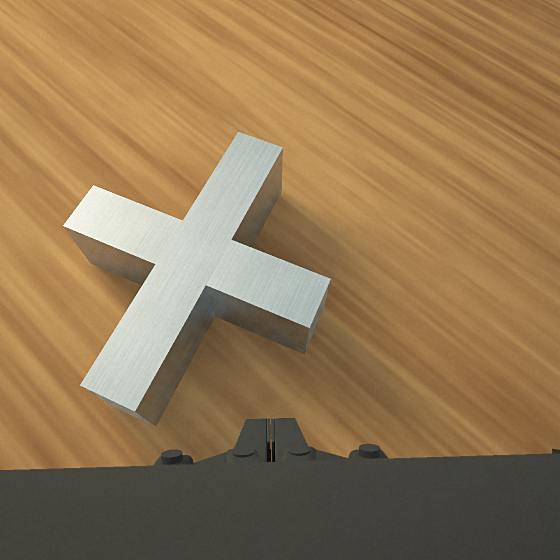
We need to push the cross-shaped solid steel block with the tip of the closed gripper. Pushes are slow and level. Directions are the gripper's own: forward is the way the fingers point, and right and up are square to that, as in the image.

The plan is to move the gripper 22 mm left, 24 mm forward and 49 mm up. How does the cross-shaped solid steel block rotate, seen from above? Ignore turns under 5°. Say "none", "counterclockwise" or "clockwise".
none
